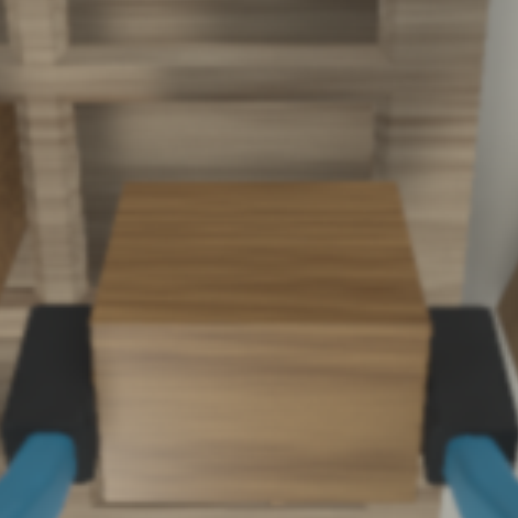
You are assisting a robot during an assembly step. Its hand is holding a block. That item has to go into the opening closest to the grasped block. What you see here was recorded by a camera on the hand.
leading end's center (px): (260, 261)
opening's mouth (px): (224, 207)
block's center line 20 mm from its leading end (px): (259, 344)
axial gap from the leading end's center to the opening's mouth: 13.2 mm
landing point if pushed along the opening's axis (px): (260, 215)
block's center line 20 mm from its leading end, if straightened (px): (260, 344)
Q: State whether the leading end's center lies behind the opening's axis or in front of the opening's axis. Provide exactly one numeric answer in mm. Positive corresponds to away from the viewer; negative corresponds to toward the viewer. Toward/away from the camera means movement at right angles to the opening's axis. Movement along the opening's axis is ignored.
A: 1.2
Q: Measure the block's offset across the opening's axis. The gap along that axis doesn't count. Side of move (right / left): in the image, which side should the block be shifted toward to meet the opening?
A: Left
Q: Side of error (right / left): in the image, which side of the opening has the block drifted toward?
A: Right
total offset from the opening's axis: 5.3 mm
